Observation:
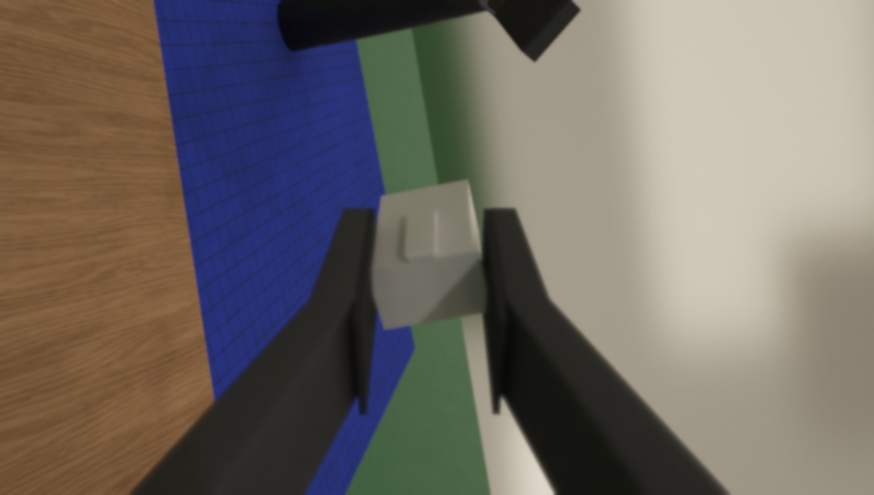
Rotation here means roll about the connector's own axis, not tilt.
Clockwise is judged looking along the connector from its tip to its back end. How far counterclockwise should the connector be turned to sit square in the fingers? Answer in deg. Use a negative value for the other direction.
12

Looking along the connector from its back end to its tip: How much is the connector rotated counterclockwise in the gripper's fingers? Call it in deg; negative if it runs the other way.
12

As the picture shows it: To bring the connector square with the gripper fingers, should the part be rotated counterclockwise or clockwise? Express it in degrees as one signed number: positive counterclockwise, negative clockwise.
-12
